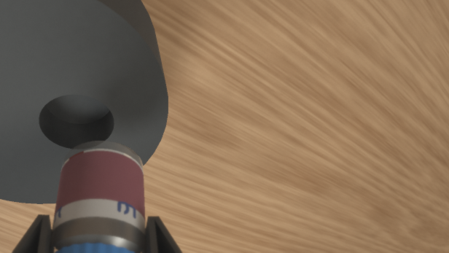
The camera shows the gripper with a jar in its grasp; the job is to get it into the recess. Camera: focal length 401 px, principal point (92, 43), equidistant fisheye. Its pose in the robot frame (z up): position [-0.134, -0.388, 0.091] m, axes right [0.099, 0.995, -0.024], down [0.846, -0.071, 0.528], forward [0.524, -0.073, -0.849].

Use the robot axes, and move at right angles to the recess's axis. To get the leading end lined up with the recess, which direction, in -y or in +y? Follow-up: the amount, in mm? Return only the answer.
-y, 9.2 mm
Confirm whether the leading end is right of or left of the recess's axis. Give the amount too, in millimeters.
right, 9.2 mm
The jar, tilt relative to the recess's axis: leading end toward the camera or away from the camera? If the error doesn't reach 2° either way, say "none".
none
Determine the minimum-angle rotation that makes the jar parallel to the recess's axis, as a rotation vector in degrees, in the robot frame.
[-2, 2, 0]
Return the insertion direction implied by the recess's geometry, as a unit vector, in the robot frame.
[0.00, 0.00, -1.00]
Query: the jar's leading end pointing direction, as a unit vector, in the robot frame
[0.03, 0.03, -1.00]
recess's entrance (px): (76, 123)
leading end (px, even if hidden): (102, 164)
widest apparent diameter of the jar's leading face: 67 px
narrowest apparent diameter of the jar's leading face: 44 px
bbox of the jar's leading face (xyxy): [69, 140, 136, 185]
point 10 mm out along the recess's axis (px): (74, 144)
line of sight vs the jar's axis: 48°
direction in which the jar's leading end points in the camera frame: [0.06, -0.51, 0.86]
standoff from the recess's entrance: 18.4 mm
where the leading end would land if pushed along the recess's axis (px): (103, 123)
